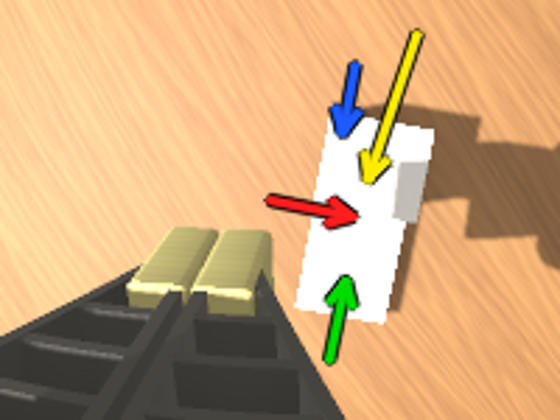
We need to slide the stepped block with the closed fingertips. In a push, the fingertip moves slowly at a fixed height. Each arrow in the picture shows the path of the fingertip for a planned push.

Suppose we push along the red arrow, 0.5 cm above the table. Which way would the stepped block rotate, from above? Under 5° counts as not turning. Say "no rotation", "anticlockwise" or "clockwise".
anticlockwise
